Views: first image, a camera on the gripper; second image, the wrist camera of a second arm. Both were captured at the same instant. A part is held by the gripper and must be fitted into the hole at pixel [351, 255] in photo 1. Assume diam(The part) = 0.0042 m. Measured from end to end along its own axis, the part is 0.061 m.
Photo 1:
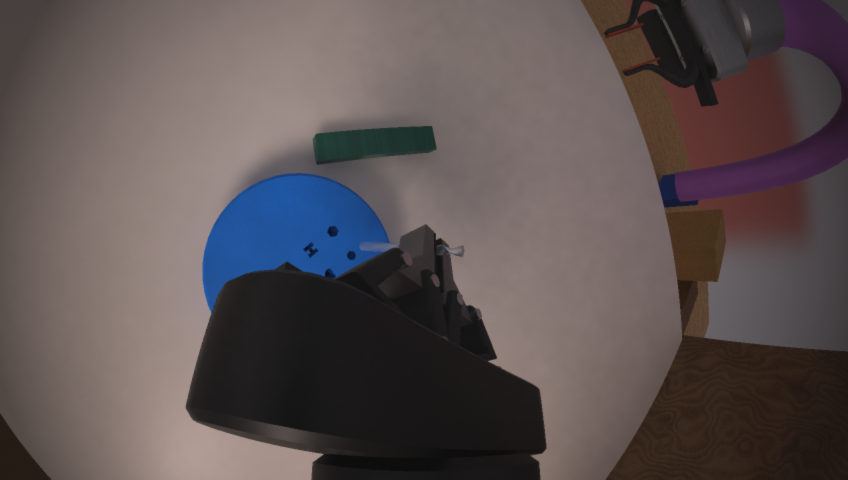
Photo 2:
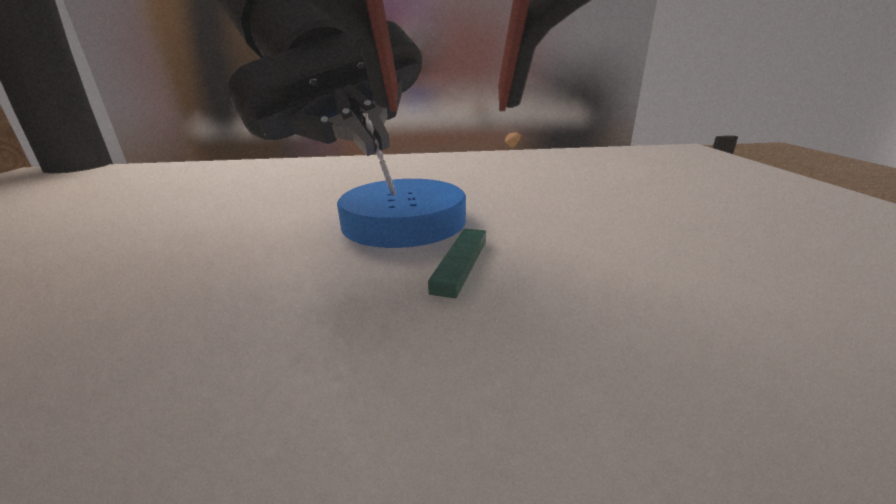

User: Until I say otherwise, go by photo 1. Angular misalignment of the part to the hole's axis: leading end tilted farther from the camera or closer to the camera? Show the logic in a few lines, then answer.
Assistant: If it were straight, the part would be seen about 18° from end-on
It's seen about 37° from end-on
Its tail end leans 37 - 18 = 19° farther from the camera, so its leading end points closer to the camera
=> closer
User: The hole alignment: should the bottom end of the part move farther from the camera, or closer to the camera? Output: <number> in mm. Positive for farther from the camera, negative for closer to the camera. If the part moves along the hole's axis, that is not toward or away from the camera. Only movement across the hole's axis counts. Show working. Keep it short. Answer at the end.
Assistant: Photo 1: leading end at (362, 246), hole at (351, 255)
Photo 2: leading end at (393, 194), hole at (391, 206)
Let g be the gap along the axis, d the offset away from photo 1's camera, and s the offset downward in photo 1
s ≈ -4.9 mm
In photo 1 it looks 4.9 mm out along the axis: 0.28 g + 0.96 d + 0.05 s = 4.9
In photo 2 it looks 8.9 mm out along the axis: 0.94 g - 0.25 d + 0.22 s = 8.9
Solving: g = 11.2 mm, d = 2.1 mm
=> -2.1
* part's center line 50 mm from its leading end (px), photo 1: (439, 250)
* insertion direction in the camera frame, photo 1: [-0.49, 0.02, 0.87]
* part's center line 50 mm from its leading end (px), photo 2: (371, 130)
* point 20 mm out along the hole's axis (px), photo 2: (389, 180)
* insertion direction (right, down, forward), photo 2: [0.02, 0.90, 0.44]
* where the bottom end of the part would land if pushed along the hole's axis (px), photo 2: (395, 208)
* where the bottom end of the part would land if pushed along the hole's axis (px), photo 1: (355, 246)
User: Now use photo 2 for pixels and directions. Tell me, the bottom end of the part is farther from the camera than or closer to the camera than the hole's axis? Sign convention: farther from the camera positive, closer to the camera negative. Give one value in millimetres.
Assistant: -4.8
